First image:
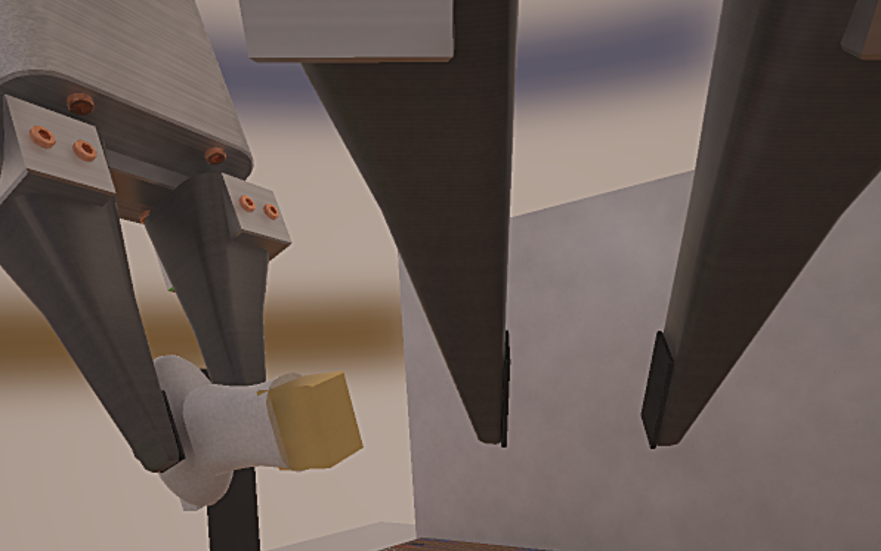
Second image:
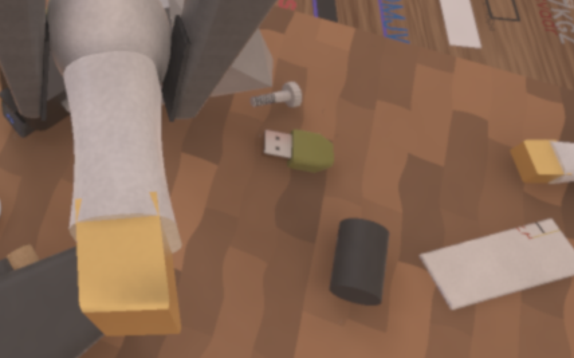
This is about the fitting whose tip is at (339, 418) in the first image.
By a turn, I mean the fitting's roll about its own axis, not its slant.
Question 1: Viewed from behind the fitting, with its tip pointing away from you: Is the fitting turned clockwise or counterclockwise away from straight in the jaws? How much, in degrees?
17.4° clockwise
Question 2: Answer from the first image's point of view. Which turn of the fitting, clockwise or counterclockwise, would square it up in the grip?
clockwise
